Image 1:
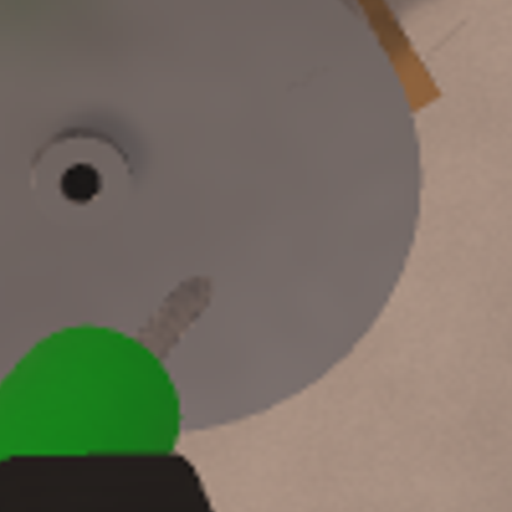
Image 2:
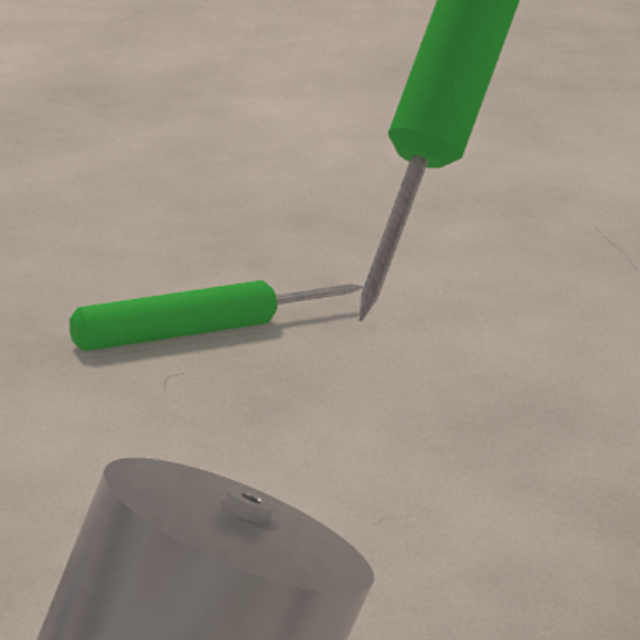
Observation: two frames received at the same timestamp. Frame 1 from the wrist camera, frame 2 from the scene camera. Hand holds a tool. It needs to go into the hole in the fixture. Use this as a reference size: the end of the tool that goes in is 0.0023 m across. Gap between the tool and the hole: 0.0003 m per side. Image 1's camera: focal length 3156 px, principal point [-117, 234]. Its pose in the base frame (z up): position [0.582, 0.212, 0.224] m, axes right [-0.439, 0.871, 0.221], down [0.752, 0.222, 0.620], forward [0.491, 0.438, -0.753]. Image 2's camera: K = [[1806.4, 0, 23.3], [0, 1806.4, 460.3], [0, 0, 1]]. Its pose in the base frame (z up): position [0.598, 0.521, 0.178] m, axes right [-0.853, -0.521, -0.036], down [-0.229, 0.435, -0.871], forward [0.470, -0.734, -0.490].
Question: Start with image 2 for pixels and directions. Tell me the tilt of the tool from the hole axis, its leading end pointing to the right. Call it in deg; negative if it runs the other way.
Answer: 3
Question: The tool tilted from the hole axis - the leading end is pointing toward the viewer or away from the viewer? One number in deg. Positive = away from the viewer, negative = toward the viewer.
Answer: -20
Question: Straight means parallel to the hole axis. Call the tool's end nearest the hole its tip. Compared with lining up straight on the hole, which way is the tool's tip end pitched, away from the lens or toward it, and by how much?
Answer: Toward the lens, 20°
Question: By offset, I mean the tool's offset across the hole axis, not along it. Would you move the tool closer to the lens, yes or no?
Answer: No
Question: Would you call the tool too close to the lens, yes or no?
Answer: Yes
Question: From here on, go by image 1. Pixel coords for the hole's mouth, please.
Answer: [81, 184]
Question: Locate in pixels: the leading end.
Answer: [208, 277]
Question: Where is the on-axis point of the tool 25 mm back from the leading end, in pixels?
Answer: [93, 411]
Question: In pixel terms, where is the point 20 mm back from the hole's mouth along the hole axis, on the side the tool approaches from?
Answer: [95, 273]
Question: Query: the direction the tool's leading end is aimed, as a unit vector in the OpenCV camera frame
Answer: [0.35, -0.29, 0.89]
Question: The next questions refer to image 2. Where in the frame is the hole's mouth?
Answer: [251, 498]
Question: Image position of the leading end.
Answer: [360, 321]
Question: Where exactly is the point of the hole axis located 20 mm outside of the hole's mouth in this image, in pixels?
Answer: [308, 365]
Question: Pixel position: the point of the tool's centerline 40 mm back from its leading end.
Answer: [465, 35]
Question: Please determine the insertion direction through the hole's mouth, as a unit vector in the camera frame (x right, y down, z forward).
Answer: [-0.34, 0.89, 0.29]
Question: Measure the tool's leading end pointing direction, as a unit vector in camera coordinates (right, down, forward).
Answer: [-0.35, 0.93, -0.06]
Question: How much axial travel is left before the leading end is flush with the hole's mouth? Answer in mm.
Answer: 29 mm
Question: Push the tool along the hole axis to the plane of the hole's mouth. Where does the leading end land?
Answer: [274, 520]
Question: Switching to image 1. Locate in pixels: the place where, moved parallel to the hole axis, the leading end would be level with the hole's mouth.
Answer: [174, 146]
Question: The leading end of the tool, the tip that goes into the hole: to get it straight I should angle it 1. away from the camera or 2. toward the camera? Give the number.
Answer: 2
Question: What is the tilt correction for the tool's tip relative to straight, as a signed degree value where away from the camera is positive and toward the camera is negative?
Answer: -5°
